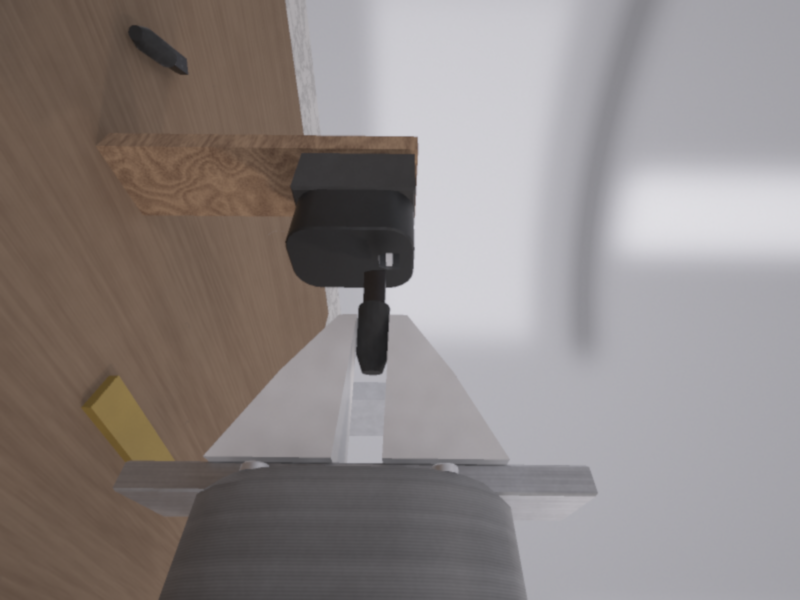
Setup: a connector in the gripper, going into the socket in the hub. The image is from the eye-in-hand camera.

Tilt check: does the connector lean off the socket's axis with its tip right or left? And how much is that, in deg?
left, 1°
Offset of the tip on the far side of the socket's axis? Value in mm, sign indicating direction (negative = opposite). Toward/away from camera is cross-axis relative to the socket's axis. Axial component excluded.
-0.7
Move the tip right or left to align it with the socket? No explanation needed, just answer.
right
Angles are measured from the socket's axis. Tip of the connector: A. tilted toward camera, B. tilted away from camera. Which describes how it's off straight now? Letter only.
A
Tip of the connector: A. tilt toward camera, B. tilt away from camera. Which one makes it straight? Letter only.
B
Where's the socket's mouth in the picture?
(389,261)
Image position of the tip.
(375,275)
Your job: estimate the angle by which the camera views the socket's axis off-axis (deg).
45°
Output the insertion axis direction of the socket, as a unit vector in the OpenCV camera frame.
[0.01, -0.78, 0.63]
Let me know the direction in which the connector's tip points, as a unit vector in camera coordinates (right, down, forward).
[0.00, -0.91, 0.41]
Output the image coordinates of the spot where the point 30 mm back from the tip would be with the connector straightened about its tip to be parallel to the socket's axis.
(370,349)
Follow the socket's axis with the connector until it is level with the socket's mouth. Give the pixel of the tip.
(376,259)
